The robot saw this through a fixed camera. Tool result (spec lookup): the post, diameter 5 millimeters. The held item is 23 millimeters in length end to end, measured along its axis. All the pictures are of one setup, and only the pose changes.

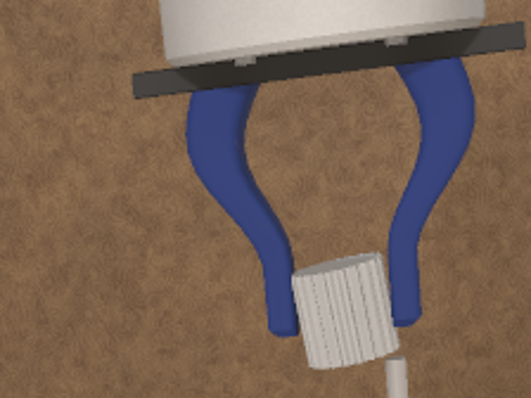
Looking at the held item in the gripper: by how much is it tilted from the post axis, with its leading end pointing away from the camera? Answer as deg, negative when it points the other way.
0
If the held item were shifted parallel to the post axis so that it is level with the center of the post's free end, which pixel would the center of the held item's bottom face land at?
(354, 362)

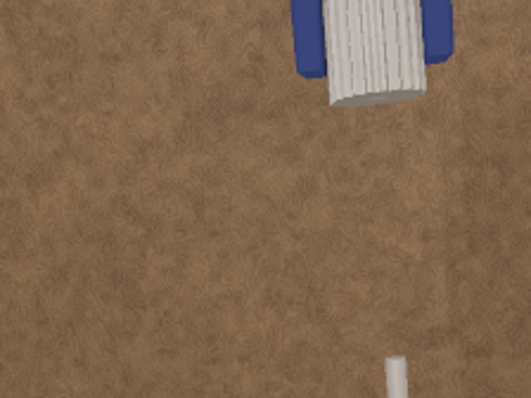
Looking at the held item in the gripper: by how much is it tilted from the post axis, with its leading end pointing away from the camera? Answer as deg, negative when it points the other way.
-9
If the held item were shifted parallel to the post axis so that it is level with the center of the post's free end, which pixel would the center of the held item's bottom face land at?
(396, 355)

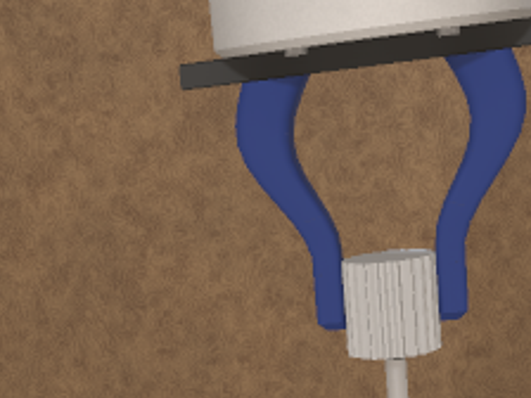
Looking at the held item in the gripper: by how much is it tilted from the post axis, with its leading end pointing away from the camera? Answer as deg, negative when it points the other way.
0
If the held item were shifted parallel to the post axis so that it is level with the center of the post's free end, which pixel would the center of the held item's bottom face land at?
(395, 358)

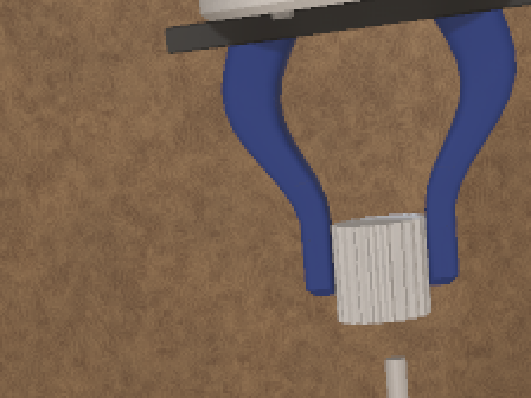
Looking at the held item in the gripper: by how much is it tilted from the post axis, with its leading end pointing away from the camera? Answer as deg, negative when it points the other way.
0
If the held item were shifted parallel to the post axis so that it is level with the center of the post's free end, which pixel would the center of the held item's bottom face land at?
(387, 358)

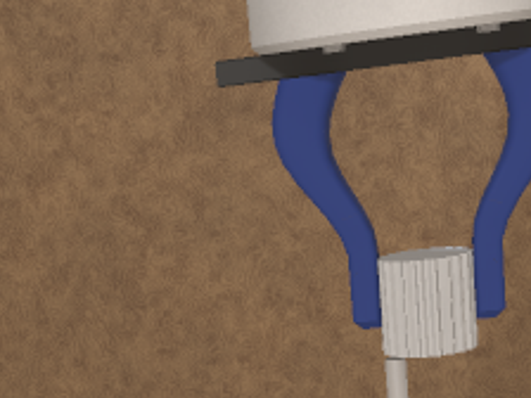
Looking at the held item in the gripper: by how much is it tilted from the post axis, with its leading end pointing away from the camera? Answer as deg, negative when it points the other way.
0
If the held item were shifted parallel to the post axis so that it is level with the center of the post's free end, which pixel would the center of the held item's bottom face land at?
(430, 355)

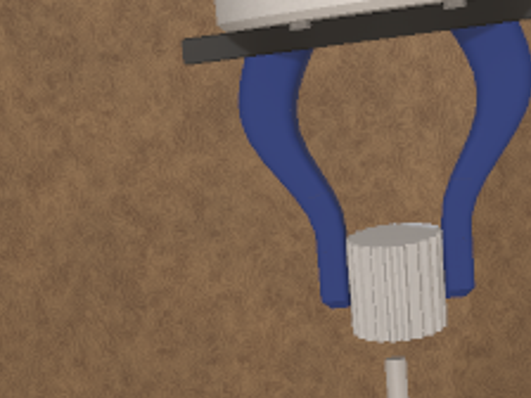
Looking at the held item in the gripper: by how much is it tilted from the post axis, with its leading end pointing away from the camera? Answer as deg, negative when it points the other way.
8
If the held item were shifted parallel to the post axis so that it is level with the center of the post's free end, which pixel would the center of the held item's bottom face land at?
(401, 358)

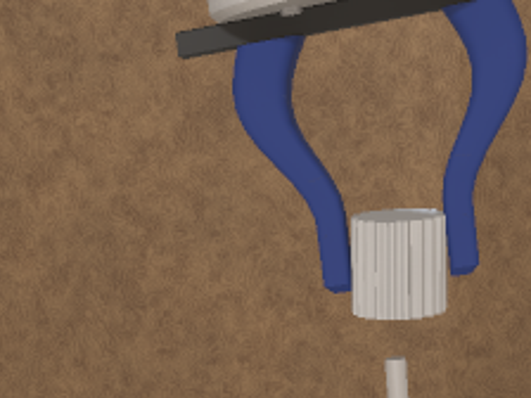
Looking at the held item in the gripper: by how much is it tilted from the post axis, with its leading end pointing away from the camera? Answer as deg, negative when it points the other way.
3
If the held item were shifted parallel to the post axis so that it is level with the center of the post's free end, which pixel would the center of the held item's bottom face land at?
(402, 357)

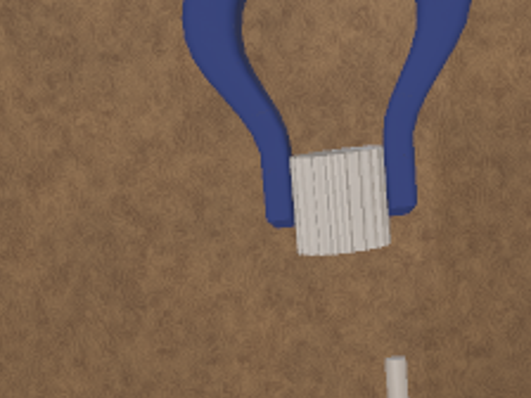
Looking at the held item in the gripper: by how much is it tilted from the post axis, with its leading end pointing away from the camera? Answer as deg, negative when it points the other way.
0
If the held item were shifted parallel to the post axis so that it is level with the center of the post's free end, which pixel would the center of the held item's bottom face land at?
(352, 358)
